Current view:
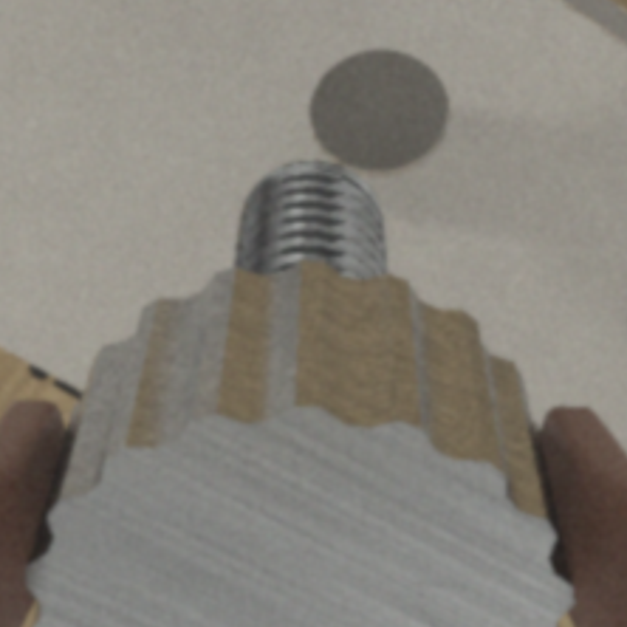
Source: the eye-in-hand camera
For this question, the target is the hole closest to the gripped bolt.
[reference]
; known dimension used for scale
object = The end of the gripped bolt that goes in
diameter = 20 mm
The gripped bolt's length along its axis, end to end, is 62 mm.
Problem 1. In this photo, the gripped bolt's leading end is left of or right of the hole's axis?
Left
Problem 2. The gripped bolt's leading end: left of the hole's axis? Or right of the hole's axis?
Left
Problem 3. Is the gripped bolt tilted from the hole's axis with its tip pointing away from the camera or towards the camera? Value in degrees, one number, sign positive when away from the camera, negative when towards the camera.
-3.6
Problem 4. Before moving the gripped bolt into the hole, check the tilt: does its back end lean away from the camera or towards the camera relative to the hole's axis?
Away
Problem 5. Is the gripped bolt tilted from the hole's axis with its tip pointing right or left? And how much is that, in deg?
1.2° right
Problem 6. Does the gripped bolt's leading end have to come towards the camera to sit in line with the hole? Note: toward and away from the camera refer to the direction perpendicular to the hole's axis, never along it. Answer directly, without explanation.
Yes
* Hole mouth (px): (379,115)
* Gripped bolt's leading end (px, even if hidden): (312,218)
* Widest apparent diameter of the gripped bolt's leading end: 132 px
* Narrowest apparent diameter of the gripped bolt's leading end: 111 px
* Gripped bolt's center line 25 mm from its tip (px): (308,339)
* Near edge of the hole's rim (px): (376,49)
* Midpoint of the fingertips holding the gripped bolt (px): (302,476)
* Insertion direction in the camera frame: [0.00, -0.35, 0.94]
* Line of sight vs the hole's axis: 25.2°
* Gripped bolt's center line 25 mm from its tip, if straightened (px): (311,328)
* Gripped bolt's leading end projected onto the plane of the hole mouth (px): (312,157)
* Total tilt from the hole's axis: 3.8°
